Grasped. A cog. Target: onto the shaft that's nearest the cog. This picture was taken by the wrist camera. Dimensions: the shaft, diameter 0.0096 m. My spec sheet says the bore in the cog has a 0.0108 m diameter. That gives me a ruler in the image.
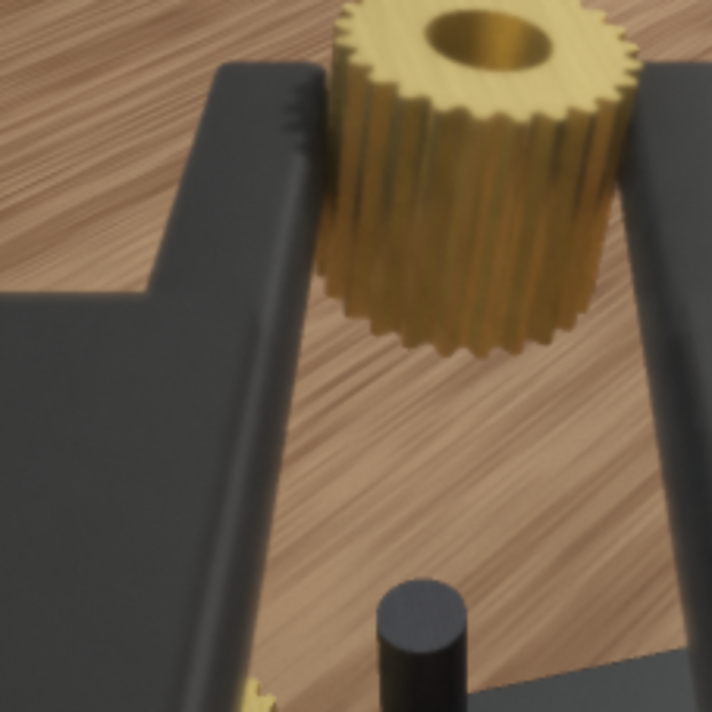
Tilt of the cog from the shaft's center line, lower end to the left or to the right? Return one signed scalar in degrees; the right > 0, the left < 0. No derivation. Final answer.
-7

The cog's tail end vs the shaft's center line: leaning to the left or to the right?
right

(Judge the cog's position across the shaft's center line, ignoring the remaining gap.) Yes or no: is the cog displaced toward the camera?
Yes

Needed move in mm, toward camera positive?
-1 mm
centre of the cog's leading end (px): (454, 265)
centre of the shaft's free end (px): (421, 614)
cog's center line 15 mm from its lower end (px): (476, 123)
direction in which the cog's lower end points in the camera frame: [-0.13, 0.87, 0.48]
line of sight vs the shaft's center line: 41 degrees
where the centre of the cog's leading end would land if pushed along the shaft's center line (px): (457, 621)
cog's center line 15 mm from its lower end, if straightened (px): (453, 122)
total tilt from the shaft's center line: 7 degrees
